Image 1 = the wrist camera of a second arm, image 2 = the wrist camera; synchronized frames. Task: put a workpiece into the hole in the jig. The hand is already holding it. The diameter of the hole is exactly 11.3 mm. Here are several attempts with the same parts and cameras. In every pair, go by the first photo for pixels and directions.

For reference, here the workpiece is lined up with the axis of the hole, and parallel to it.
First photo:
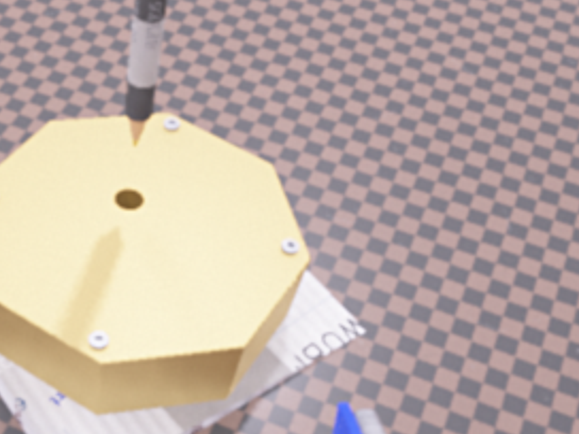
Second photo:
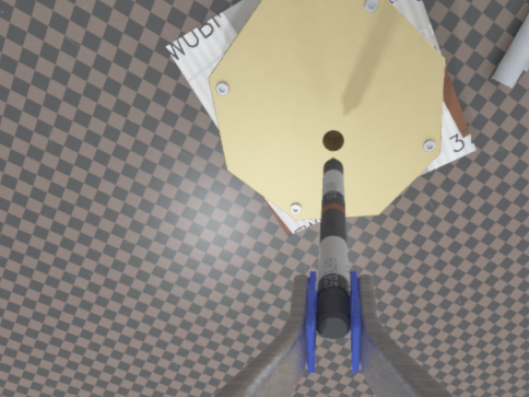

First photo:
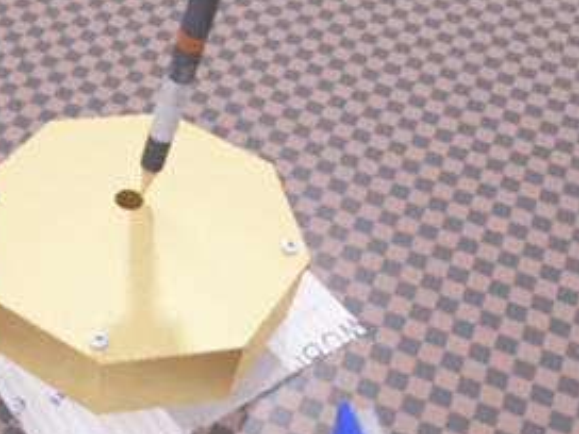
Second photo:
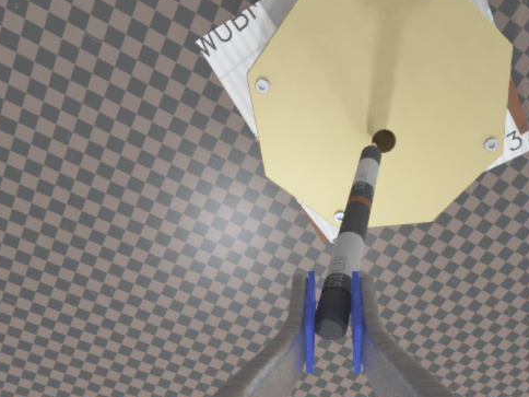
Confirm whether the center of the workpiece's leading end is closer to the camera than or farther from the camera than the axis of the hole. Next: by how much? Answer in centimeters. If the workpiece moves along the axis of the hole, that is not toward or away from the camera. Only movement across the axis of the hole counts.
Farther, 0.11 cm

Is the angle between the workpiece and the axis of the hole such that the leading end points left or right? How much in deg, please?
Left, 8 degrees
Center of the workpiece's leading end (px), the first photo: (142, 195)

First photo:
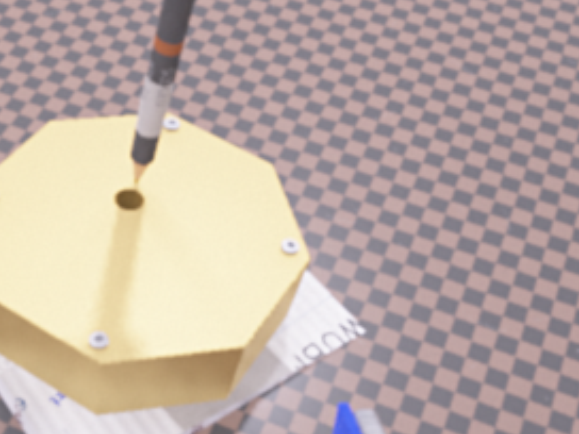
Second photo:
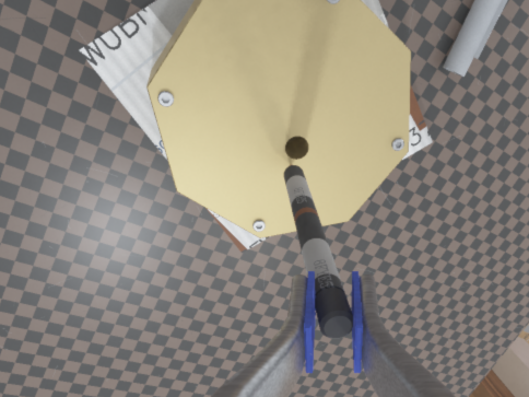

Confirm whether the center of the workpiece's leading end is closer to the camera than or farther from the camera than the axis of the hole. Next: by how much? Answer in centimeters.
Farther, 0.83 cm

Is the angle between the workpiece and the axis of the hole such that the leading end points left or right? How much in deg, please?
Left, 5 degrees
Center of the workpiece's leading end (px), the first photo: (135, 183)

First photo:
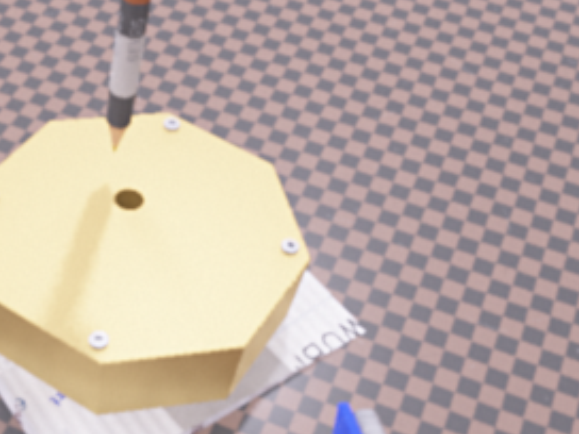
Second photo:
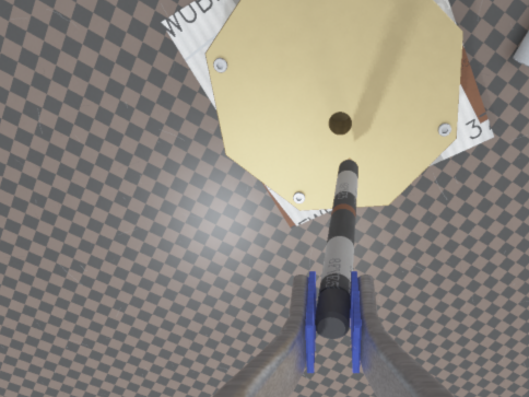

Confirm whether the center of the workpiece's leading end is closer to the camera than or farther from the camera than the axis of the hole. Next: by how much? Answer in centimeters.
Farther, 1.23 cm

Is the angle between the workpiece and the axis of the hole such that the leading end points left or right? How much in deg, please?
Left, 3 degrees
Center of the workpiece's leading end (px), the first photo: (114, 151)

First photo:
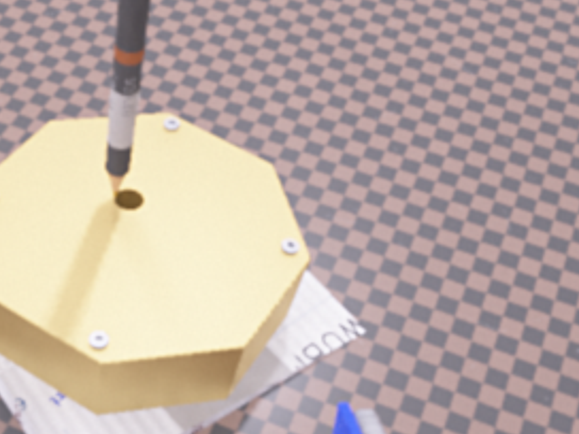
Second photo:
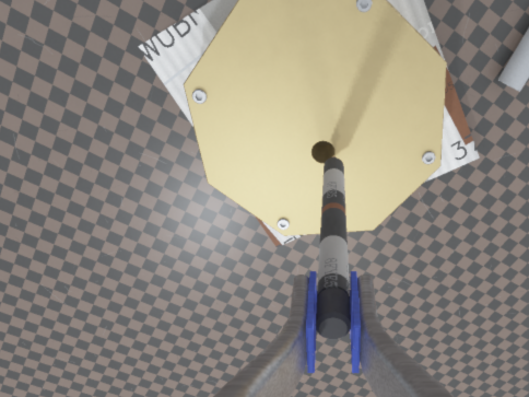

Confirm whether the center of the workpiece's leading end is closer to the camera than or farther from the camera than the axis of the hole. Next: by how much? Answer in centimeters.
Farther, 0.09 cm

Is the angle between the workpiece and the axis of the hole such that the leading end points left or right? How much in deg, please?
0 degrees
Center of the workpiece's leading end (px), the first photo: (114, 195)
